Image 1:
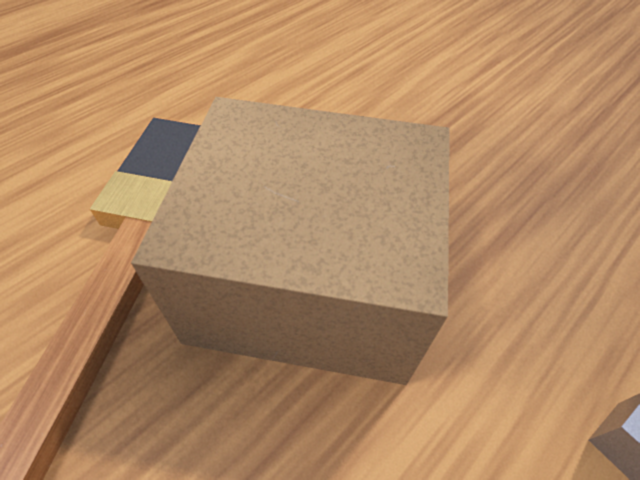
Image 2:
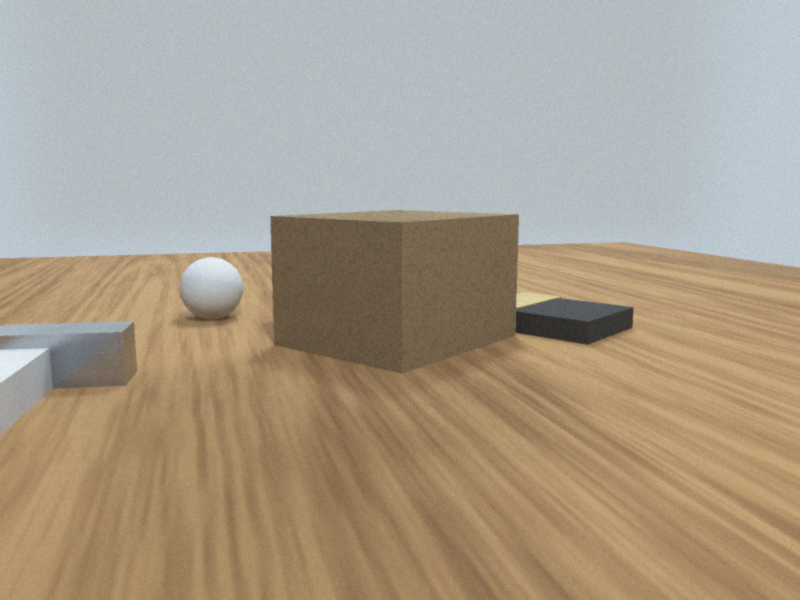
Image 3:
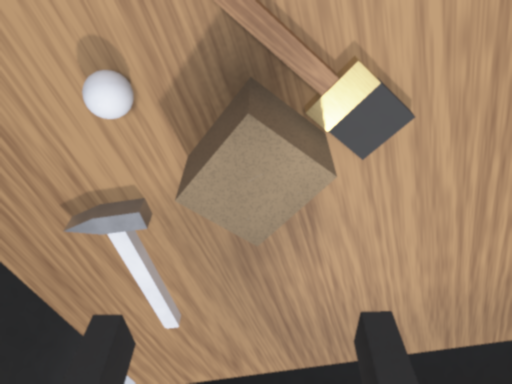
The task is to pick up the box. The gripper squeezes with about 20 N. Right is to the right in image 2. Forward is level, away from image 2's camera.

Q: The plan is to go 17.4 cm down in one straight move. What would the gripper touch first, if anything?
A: Nothing
